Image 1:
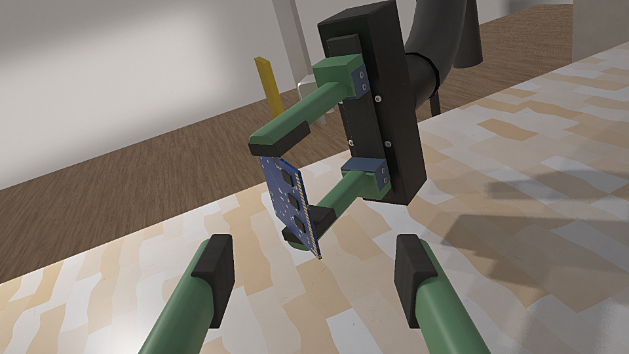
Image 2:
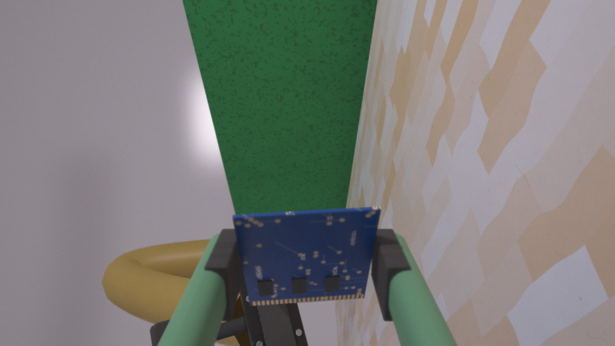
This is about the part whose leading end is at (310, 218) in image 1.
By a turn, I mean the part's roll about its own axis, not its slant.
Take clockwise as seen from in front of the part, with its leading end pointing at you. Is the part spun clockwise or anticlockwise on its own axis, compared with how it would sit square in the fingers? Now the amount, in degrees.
4 degrees clockwise
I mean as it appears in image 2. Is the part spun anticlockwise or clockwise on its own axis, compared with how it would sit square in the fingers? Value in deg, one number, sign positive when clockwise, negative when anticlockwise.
-4
